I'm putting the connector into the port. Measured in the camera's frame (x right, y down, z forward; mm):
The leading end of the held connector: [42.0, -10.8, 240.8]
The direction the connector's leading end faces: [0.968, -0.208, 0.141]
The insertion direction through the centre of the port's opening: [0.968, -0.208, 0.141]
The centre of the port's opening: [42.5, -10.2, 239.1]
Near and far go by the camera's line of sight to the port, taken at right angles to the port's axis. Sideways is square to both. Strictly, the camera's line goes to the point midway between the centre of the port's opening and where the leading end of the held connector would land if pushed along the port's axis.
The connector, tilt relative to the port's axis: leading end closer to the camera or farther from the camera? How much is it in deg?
0°
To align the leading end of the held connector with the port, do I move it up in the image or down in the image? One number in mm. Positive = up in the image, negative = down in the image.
-0.7
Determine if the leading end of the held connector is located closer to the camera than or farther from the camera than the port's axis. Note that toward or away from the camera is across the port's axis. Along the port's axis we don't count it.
farther
